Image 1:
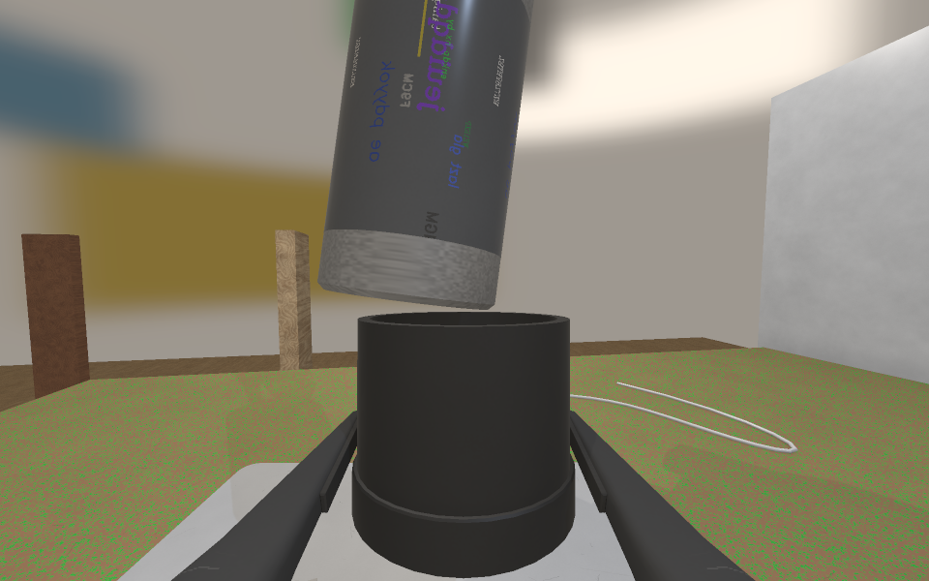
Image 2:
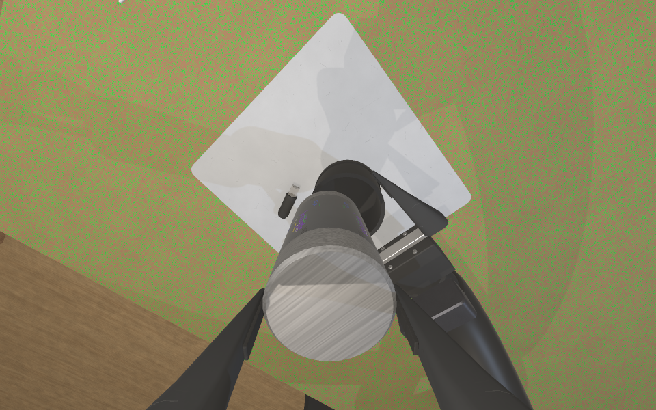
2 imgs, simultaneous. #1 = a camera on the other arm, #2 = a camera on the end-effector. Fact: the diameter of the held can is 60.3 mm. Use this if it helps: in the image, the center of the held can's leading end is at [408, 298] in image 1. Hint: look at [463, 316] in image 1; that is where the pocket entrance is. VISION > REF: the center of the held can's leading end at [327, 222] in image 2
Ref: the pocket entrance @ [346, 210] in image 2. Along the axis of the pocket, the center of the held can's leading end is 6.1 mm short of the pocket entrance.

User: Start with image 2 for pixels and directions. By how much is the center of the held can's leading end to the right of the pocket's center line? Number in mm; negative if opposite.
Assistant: -15.3
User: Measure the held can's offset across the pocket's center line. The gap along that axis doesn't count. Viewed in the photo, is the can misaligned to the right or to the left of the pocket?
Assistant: Left
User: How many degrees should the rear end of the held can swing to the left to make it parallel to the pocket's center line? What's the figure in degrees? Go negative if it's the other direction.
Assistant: 5
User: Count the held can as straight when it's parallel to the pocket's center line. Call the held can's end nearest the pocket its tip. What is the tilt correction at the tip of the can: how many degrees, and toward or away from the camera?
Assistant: 6° toward the camera
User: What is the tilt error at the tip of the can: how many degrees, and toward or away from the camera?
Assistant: 6° away from the camera
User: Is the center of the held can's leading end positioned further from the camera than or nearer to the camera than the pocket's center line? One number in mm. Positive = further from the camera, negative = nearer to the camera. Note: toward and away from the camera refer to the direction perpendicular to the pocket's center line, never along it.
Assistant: 12.1
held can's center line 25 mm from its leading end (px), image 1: [418, 228]
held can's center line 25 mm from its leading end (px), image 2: [327, 232]
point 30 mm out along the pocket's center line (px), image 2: [345, 223]
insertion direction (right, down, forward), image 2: [0.09, -0.34, 0.94]
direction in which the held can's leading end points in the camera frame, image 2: [-0.01, -0.26, 0.97]
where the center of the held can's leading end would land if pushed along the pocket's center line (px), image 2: [328, 220]
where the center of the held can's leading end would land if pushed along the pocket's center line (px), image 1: [408, 316]
